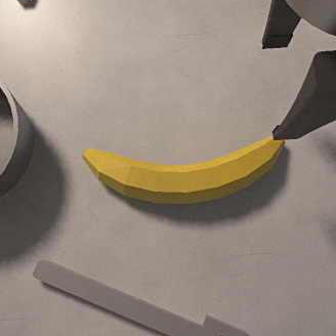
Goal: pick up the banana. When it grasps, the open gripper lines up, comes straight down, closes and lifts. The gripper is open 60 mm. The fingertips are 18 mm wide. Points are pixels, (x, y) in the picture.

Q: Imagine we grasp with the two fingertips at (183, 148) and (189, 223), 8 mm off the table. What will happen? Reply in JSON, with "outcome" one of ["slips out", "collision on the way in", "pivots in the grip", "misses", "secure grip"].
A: {"outcome": "secure grip"}
